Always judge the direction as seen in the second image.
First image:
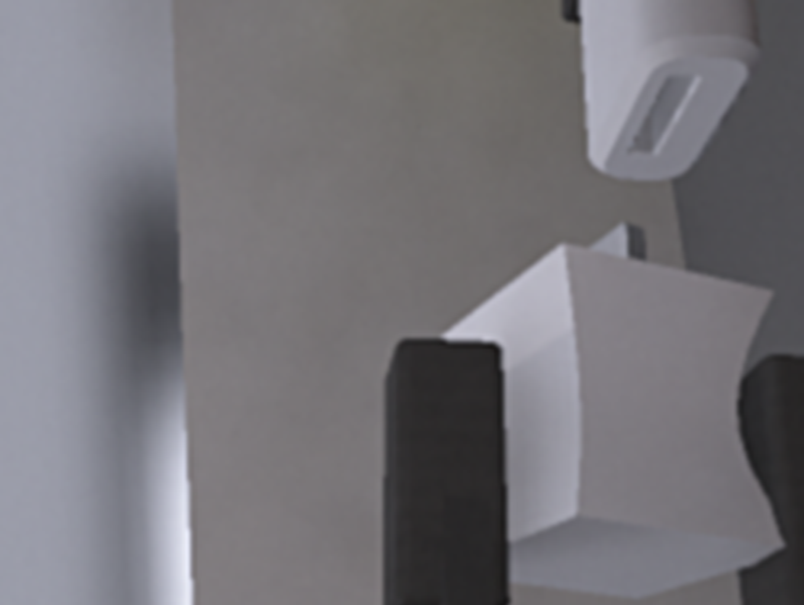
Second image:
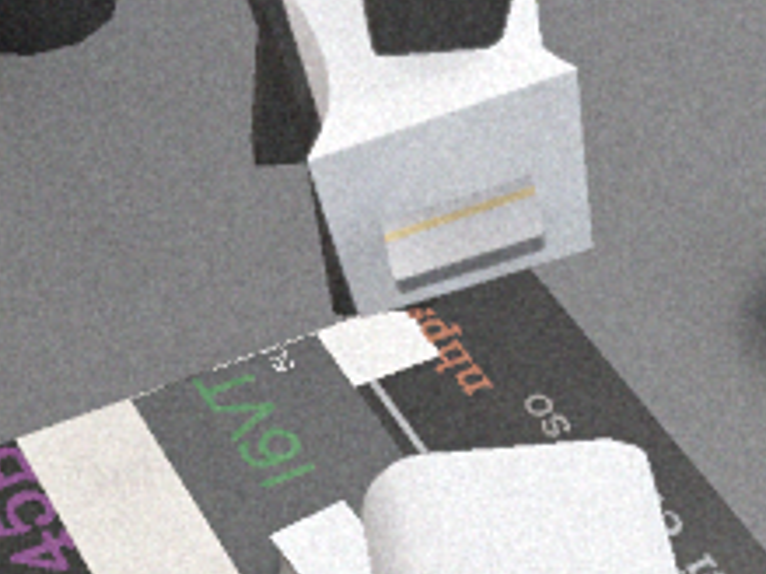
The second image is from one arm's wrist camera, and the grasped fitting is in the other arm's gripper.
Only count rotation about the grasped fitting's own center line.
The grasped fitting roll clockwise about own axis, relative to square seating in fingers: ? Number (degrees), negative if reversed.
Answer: -19.0
